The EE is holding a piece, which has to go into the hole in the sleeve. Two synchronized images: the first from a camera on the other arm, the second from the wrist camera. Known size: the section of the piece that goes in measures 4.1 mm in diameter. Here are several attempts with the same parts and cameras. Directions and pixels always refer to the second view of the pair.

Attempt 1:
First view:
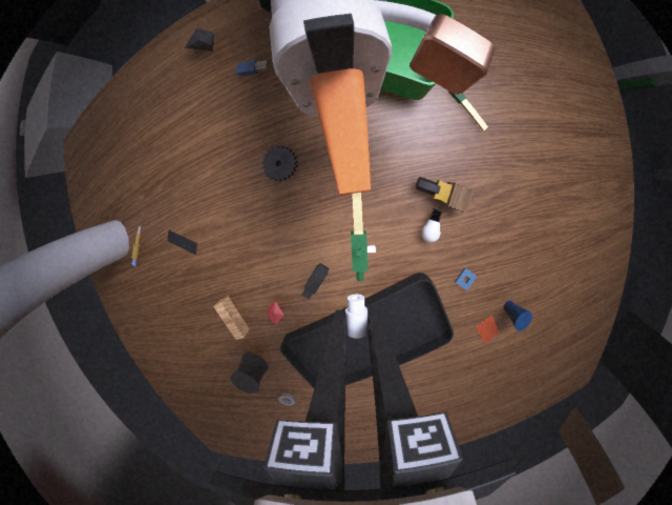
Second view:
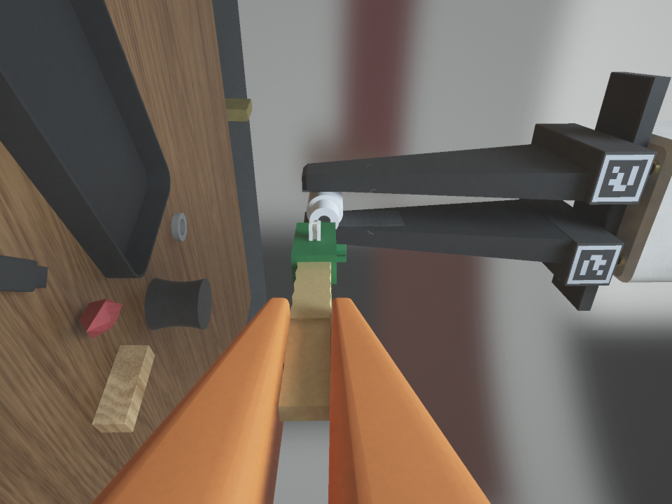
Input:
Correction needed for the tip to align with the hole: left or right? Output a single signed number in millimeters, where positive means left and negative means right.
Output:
-2.1
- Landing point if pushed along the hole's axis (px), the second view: (318, 213)
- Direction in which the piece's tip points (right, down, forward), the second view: [-0.02, -0.47, 0.88]

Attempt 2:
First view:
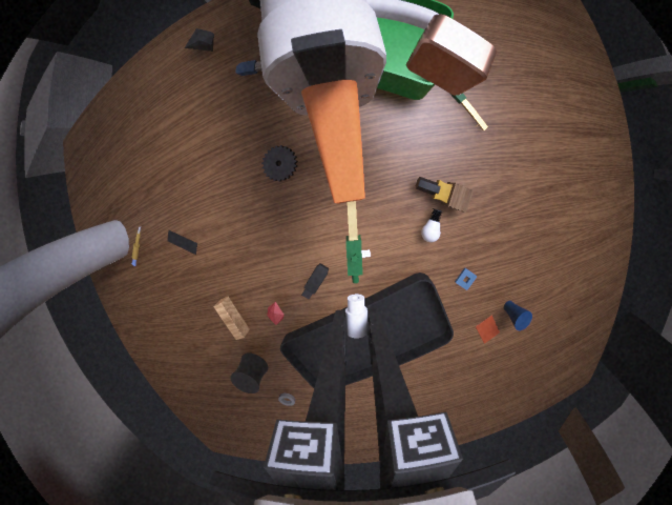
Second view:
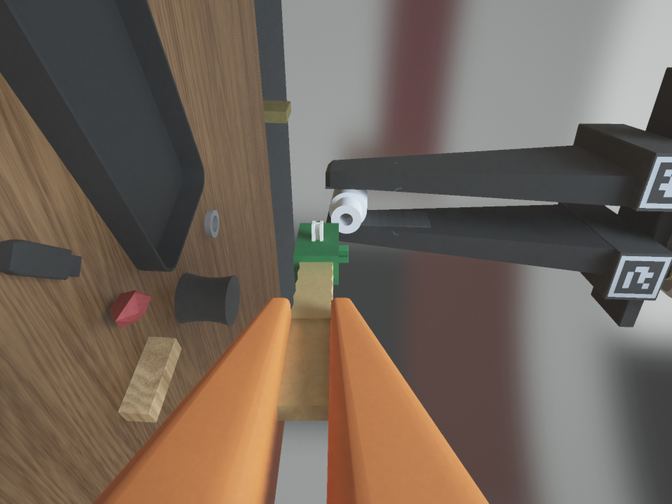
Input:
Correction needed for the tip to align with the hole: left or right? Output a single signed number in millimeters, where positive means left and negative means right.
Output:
-7.4
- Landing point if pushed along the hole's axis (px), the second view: (323, 218)
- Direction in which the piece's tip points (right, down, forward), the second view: [0.00, -0.47, 0.88]

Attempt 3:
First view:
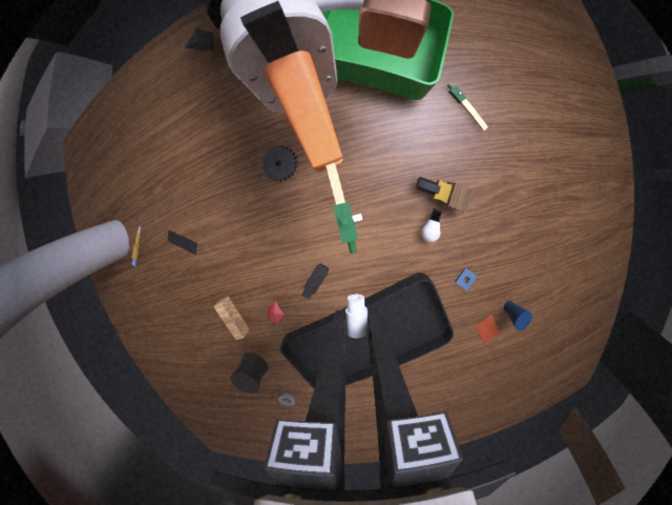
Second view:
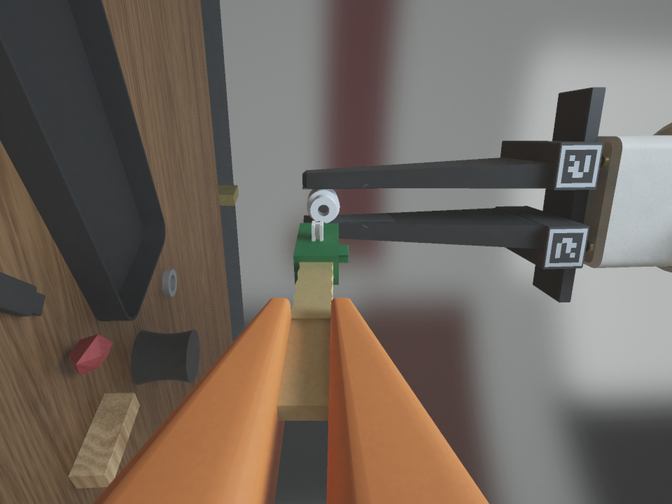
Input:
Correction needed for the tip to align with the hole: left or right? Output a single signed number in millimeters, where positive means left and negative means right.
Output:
-1.4
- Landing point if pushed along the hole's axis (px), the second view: (320, 211)
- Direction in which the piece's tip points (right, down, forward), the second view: [0.00, -0.47, 0.88]

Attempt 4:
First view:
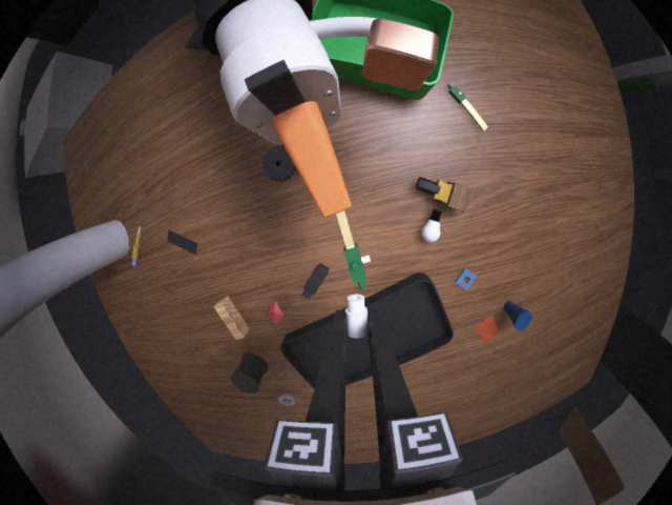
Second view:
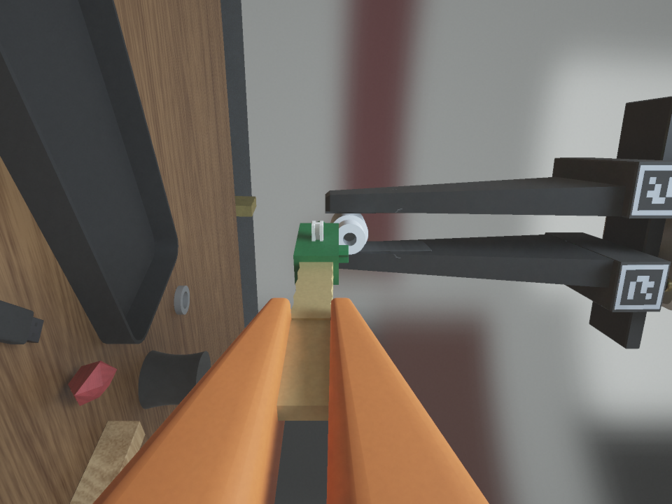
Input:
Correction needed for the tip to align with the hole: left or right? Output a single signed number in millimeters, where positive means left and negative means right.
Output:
-9.2
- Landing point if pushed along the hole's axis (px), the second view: (320, 225)
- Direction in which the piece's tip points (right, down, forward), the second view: [0.00, -0.47, 0.88]

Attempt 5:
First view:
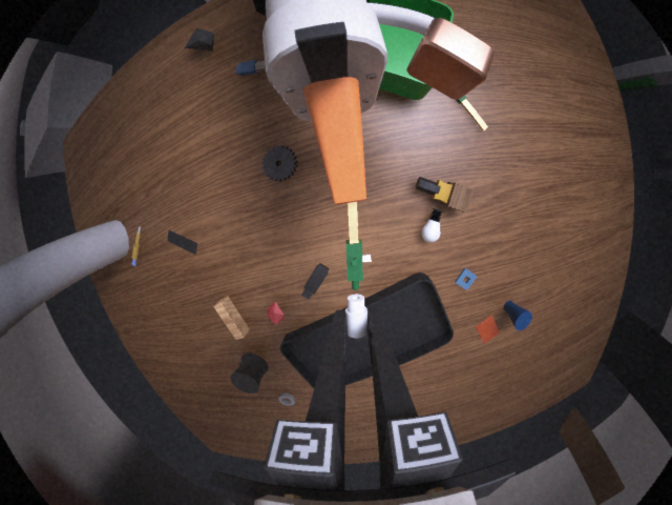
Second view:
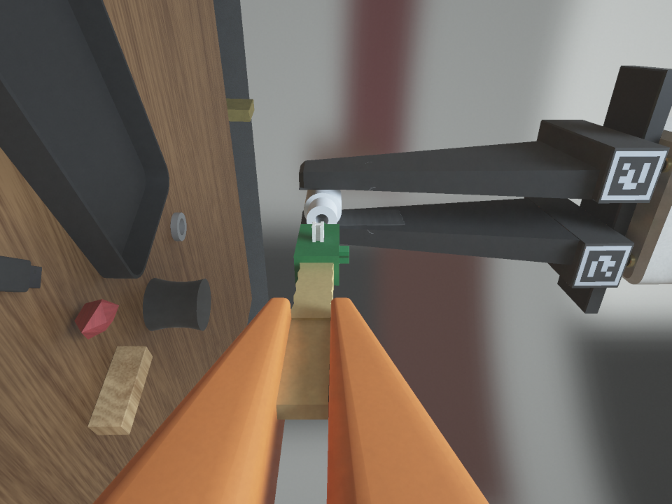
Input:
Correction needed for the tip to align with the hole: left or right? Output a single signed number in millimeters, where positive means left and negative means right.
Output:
0.0
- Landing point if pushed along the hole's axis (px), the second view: (321, 220)
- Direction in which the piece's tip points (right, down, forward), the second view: [0.00, -0.46, 0.89]

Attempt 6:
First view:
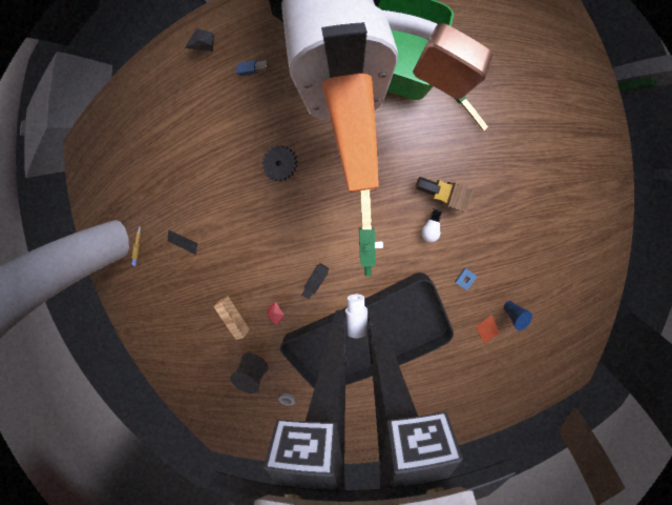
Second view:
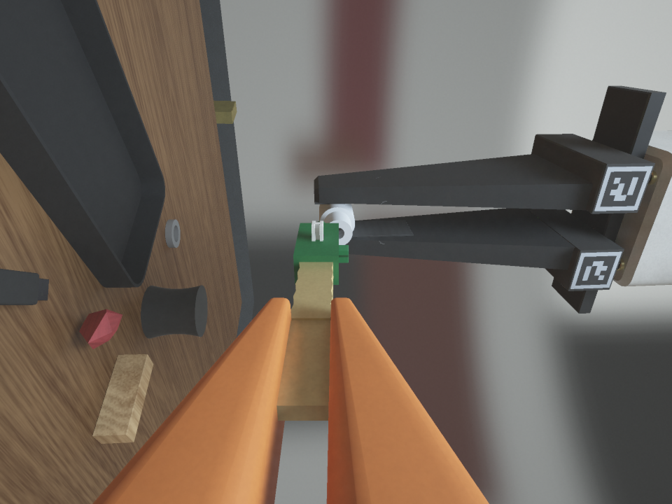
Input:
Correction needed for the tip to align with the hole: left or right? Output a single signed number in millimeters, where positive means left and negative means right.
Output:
-5.6
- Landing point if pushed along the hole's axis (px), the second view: (320, 212)
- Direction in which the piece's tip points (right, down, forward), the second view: [0.00, -0.47, 0.88]
